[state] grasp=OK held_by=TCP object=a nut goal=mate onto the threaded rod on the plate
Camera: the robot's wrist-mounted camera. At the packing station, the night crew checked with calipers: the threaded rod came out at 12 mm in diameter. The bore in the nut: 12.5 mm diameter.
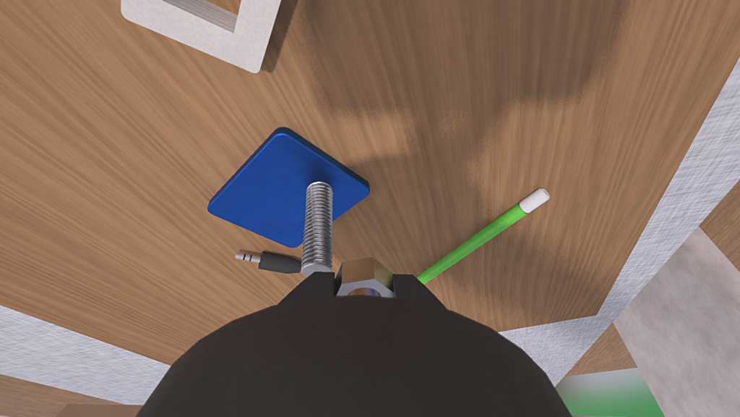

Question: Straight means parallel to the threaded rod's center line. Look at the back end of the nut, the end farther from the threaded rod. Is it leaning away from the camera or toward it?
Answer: Toward it
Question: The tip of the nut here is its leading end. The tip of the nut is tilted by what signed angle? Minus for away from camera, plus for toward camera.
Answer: -11°
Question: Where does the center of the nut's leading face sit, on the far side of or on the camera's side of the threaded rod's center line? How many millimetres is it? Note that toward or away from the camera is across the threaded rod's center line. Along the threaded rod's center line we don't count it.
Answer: 2 mm to the camera's side
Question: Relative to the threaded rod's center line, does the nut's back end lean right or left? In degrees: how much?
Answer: 2° left
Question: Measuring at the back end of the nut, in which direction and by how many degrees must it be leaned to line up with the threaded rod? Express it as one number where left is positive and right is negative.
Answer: -2°
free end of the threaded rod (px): (316, 271)
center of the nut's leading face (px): (362, 276)
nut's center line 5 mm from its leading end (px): (363, 287)
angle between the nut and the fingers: 17°
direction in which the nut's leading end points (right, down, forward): [-0.05, -0.61, 0.79]
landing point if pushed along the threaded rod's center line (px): (362, 268)
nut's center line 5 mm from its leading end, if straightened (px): (363, 288)
